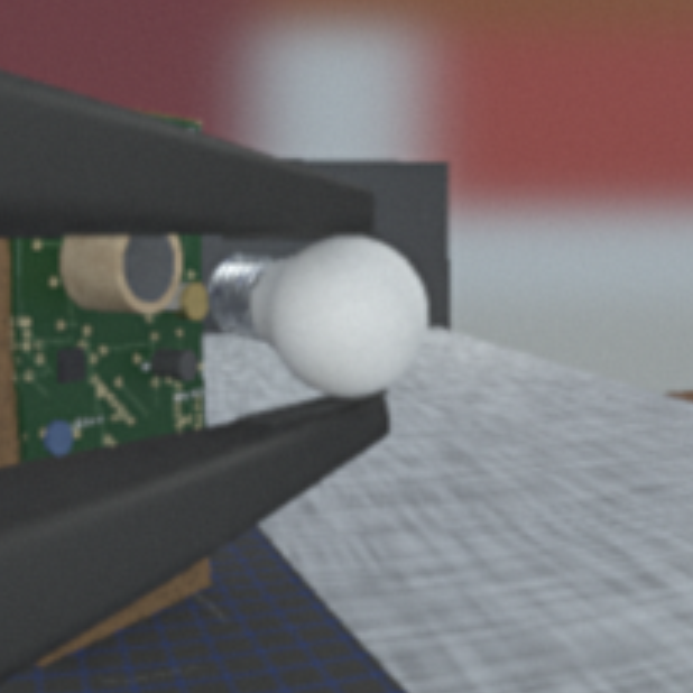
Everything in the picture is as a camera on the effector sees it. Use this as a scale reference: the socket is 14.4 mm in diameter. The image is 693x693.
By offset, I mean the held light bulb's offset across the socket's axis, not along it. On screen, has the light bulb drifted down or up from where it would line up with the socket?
Down
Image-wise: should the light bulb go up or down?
Up
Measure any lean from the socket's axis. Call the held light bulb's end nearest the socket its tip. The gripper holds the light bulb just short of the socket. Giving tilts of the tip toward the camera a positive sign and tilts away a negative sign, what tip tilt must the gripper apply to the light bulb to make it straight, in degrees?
+19°
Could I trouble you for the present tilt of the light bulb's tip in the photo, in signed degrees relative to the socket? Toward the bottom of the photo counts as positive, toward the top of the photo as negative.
-5°
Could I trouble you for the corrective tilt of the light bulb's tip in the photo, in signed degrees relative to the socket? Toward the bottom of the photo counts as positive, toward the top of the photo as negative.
+5°
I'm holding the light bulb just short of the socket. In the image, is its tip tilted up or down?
Up
